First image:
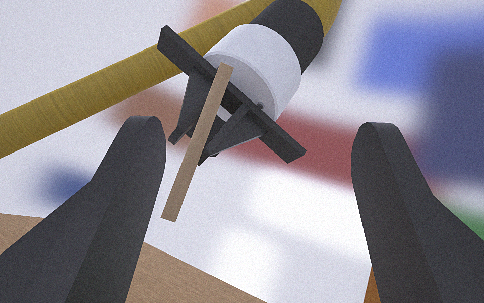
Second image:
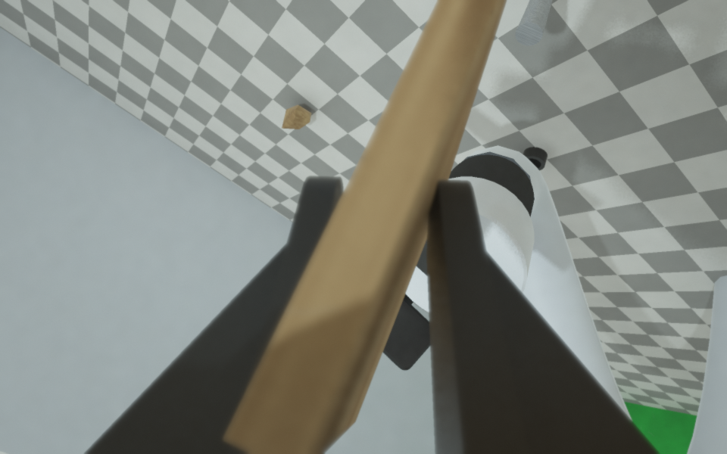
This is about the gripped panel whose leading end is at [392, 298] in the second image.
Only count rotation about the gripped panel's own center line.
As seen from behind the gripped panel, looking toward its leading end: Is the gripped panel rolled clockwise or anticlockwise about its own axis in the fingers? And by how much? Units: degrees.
clockwise, 20°

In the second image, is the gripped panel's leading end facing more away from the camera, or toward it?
away
